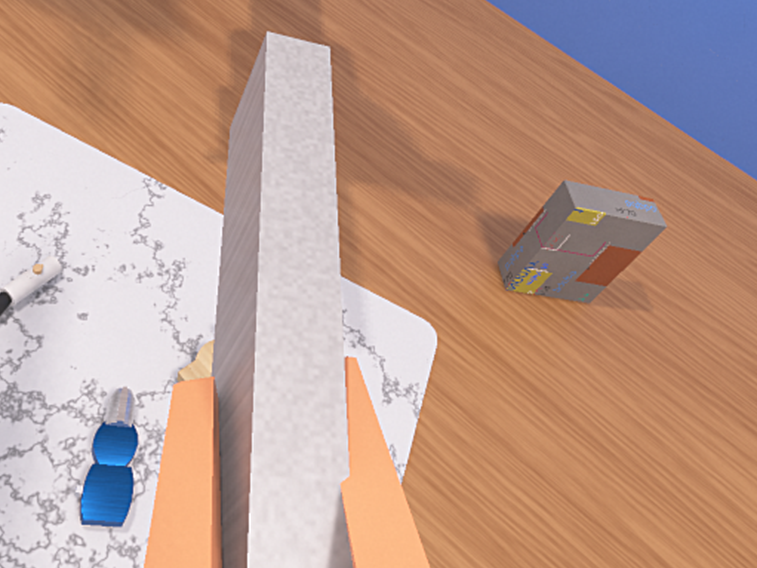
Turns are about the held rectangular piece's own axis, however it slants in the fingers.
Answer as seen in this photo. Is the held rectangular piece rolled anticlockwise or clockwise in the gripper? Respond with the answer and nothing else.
Clockwise
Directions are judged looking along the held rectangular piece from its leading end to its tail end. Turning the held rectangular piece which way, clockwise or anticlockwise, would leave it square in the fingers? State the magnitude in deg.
Clockwise, 20 degrees
